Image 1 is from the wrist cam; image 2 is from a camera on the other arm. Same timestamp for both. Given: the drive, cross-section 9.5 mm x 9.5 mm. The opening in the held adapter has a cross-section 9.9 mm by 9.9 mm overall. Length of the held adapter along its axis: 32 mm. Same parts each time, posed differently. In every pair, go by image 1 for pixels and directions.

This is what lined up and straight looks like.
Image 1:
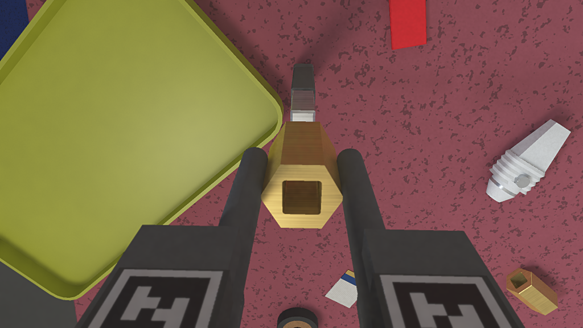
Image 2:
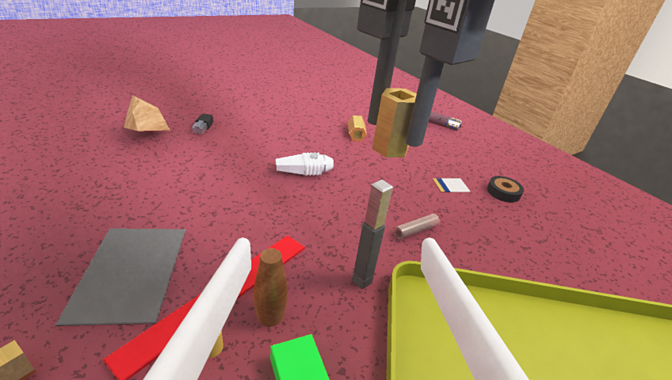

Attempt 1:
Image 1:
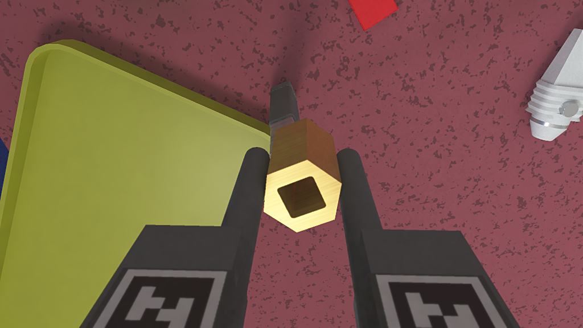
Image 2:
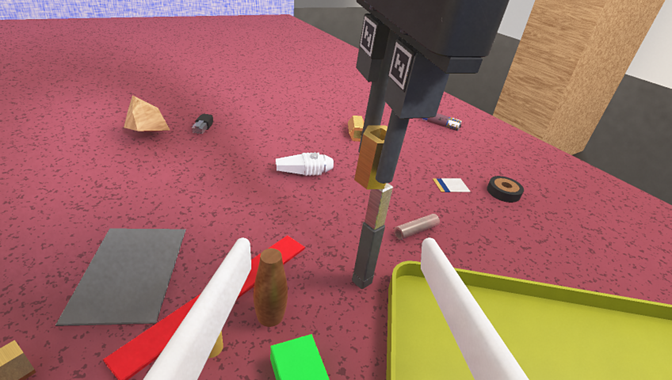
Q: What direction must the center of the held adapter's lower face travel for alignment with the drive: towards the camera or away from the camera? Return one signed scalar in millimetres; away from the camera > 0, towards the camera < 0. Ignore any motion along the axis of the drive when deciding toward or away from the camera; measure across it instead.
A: 5
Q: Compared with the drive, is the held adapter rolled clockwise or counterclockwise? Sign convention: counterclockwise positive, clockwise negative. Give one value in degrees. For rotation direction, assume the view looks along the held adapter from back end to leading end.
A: 1
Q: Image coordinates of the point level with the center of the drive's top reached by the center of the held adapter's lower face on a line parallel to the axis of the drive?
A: [302, 146]
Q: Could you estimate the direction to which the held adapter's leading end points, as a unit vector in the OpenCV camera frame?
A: [0.03, -0.44, 0.90]

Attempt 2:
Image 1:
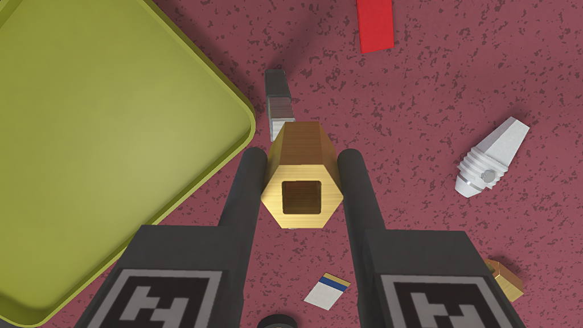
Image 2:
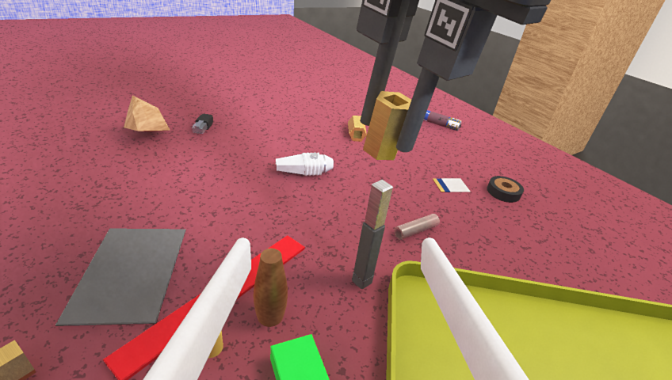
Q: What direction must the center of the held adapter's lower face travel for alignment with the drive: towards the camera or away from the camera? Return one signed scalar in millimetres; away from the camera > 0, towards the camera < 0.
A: 1
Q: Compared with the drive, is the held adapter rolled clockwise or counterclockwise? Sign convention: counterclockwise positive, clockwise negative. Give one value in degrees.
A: 2
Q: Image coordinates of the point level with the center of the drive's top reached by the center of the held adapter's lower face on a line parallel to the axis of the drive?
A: [296, 125]
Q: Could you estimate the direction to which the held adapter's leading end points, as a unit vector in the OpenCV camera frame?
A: [0.03, -0.44, 0.90]

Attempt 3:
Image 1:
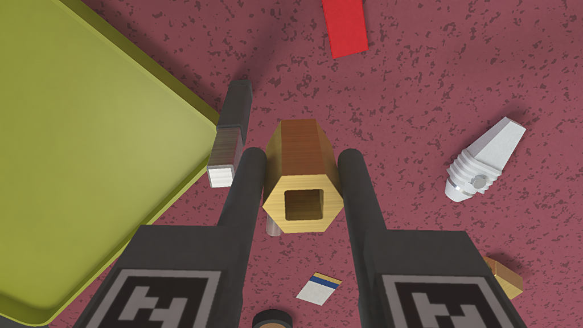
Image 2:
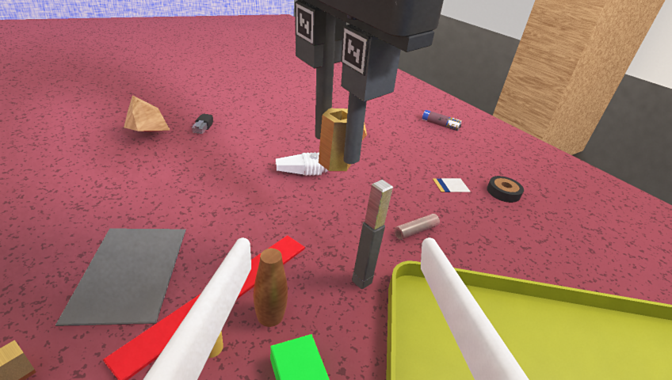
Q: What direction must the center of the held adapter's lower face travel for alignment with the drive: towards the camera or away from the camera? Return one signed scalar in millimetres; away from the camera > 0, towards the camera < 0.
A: 19
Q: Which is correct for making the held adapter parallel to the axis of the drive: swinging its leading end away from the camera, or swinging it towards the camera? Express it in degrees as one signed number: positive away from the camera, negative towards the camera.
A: 0
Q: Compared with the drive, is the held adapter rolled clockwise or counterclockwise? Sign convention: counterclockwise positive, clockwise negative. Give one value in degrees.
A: -2
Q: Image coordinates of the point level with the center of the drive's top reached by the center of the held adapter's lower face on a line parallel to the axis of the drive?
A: [298, 138]
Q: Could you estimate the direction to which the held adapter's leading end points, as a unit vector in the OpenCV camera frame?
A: [-0.03, -0.54, 0.84]
